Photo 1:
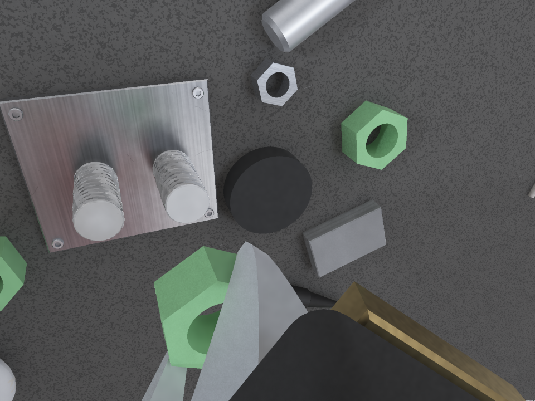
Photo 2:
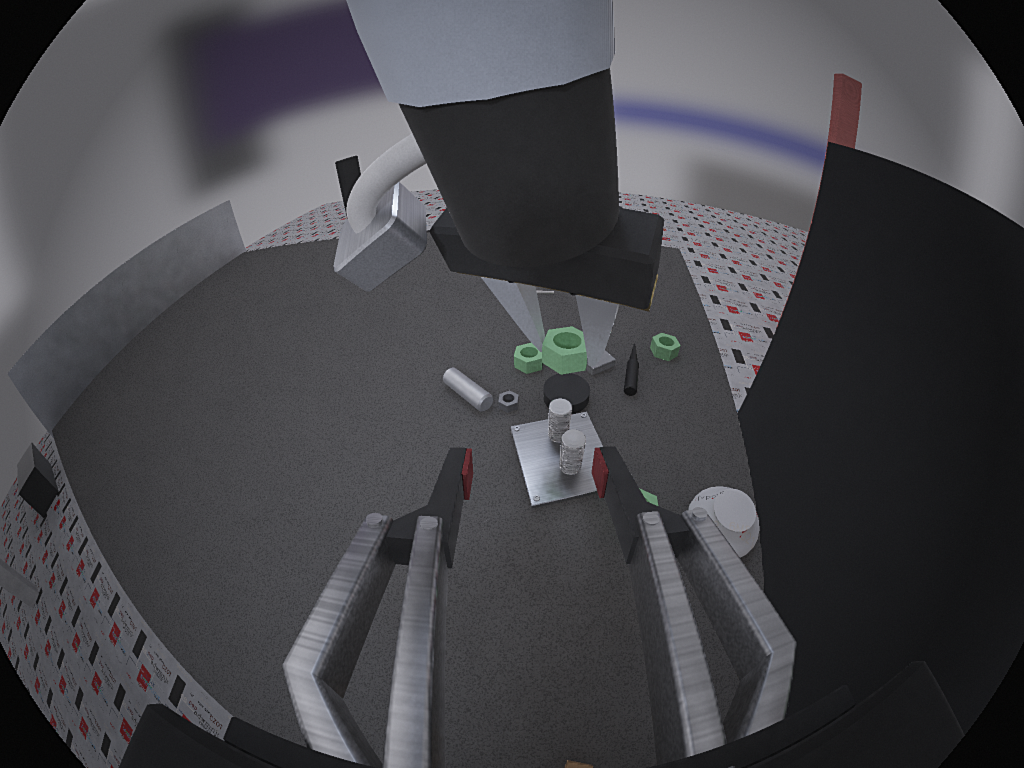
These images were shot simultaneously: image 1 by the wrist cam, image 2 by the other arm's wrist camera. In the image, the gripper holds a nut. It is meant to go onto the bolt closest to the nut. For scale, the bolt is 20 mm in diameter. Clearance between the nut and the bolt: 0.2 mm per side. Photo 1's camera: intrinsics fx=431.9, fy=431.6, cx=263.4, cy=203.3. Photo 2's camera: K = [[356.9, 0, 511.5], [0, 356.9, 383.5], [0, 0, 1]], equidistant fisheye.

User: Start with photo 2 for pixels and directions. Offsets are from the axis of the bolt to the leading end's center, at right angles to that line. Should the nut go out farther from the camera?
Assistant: Yes

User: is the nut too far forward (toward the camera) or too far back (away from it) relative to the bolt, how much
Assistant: too far forward, 4 mm
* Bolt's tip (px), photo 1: [187, 204]
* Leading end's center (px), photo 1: [207, 291]
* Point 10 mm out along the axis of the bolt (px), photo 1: [192, 216]
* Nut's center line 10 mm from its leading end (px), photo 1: [215, 312]
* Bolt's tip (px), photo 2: [560, 406]
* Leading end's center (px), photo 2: [566, 359]
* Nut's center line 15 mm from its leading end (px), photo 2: [567, 342]
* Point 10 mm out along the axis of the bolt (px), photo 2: [561, 397]
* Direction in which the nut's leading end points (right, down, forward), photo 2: [0.05, 0.74, 0.67]
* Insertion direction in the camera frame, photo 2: [0.05, 0.74, 0.67]
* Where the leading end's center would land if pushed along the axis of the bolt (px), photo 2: [562, 410]
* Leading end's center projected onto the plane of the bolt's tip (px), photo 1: [176, 207]
